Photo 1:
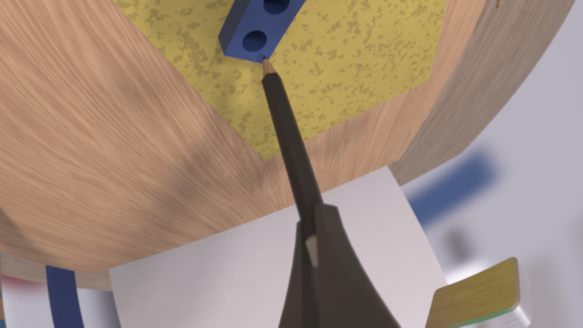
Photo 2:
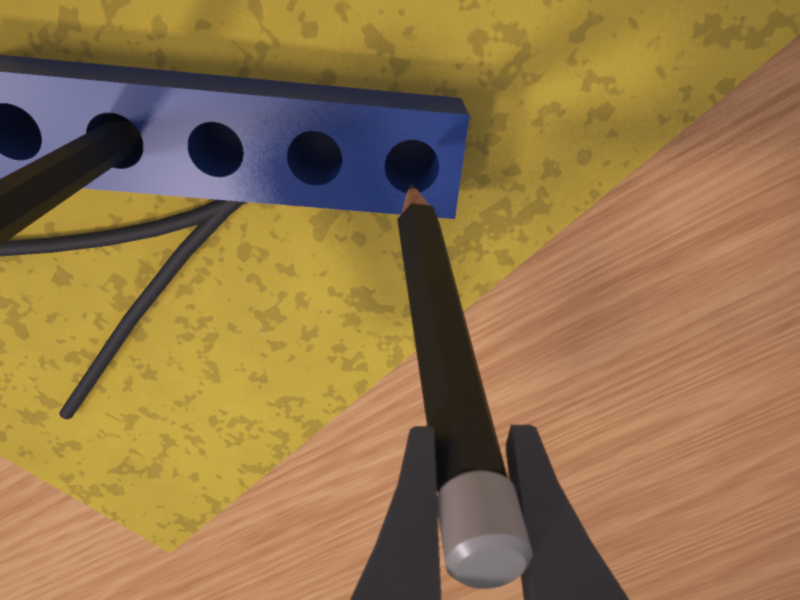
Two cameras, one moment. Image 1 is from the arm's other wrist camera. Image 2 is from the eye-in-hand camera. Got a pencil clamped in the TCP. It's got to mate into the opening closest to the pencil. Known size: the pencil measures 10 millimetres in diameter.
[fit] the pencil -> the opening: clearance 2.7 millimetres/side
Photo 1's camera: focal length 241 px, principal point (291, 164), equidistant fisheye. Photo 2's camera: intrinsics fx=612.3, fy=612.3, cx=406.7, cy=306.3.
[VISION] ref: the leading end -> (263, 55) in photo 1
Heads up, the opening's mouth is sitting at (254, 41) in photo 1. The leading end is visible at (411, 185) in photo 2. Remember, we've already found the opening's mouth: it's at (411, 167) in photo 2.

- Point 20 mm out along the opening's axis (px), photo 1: (264, 59)
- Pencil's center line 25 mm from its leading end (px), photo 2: (420, 231)
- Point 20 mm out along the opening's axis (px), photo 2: (413, 189)
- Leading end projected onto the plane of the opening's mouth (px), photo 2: (410, 166)
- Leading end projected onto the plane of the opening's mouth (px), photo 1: (255, 40)
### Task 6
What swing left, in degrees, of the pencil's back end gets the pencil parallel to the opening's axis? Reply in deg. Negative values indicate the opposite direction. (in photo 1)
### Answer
-7
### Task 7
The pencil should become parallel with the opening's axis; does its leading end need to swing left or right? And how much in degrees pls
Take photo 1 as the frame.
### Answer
7 degrees left
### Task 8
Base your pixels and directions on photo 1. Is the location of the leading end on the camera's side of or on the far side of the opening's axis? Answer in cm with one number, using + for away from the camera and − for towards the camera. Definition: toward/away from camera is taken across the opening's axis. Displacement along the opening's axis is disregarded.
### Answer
-0.02
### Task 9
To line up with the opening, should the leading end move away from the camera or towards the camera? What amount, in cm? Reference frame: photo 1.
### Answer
0.02 cm away
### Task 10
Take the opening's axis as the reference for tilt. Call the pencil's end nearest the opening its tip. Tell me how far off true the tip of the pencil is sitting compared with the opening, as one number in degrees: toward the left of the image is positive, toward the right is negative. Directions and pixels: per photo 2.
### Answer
3°
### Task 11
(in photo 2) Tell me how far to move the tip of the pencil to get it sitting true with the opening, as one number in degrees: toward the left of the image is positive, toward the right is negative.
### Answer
-3°
